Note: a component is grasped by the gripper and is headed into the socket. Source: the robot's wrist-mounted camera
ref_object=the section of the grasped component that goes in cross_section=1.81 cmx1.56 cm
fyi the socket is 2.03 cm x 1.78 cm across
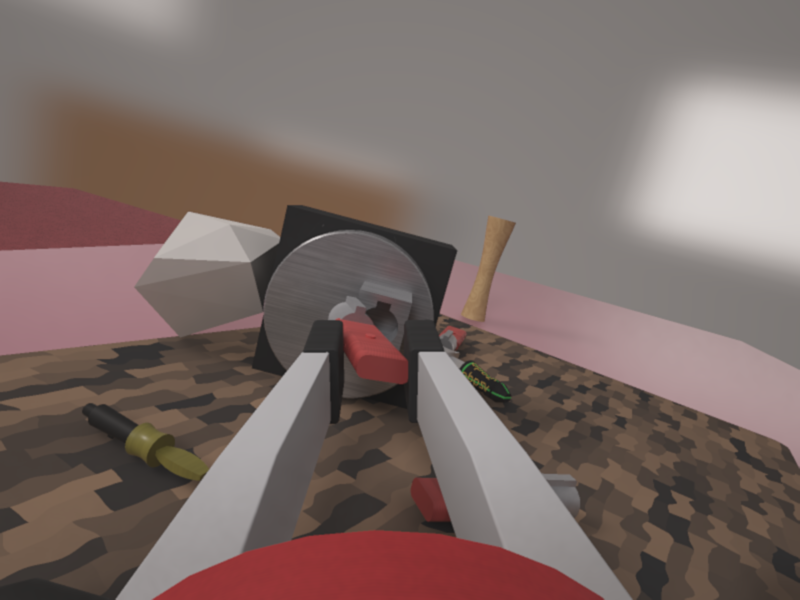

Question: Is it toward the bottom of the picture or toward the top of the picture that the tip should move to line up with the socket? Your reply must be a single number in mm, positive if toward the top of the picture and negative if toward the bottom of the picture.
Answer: -4
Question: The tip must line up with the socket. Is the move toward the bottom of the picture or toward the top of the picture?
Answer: Down
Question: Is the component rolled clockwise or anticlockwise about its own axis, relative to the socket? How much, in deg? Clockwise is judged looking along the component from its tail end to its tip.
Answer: 0 degrees
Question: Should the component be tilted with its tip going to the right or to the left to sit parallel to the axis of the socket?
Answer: Right
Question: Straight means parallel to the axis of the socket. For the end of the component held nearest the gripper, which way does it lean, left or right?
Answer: right
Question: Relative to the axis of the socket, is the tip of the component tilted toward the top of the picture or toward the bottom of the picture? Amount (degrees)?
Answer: 1 degree up
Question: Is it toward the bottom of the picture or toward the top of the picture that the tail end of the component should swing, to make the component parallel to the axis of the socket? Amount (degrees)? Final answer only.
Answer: 1 degree up
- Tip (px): [345, 319]
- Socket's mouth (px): [378, 326]
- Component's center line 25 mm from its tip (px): [357, 334]
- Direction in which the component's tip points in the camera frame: [-0.27, -0.20, 0.94]
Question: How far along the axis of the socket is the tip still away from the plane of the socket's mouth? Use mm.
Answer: Can't tell exactly from nearly end-on: about 0 to 24 mm. A look from the side would help.
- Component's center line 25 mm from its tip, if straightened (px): [337, 333]
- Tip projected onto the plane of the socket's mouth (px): [346, 317]
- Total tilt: 18 degrees
